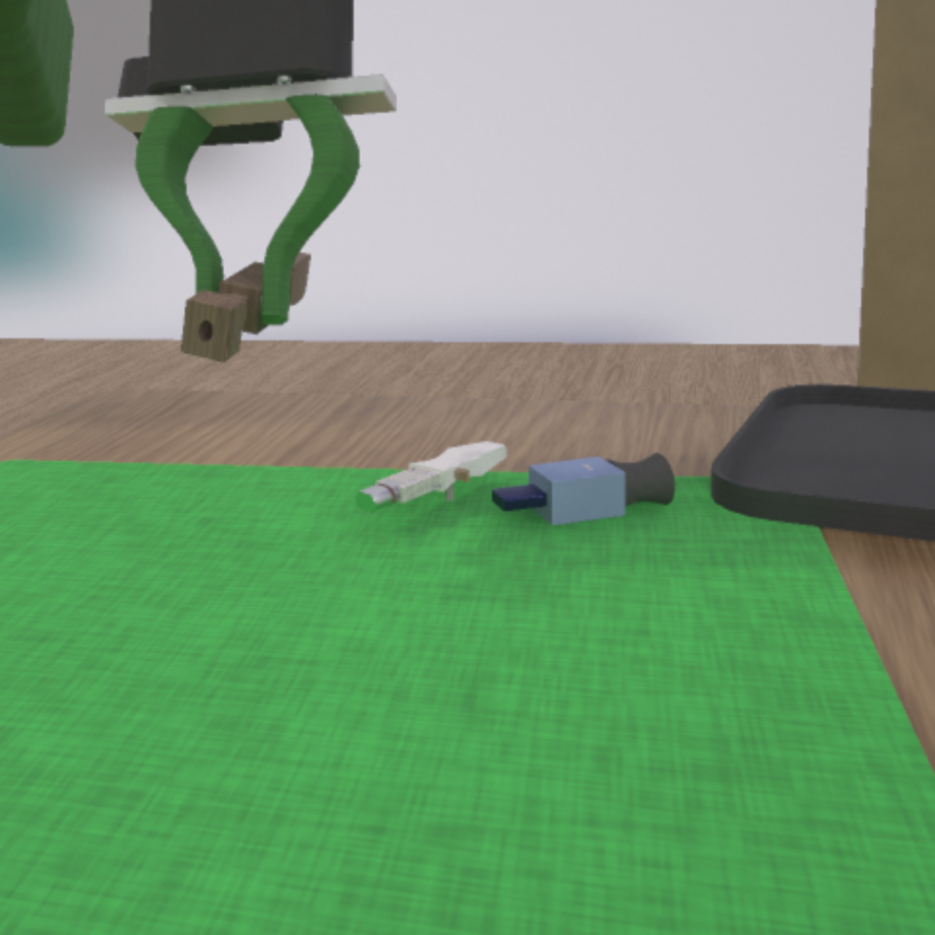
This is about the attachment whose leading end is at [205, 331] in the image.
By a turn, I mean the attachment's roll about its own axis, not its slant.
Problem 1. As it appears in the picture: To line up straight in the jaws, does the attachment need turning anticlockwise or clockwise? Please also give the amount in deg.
Anticlockwise, 13.4°

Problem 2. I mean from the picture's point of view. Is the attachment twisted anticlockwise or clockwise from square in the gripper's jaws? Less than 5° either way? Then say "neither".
Clockwise
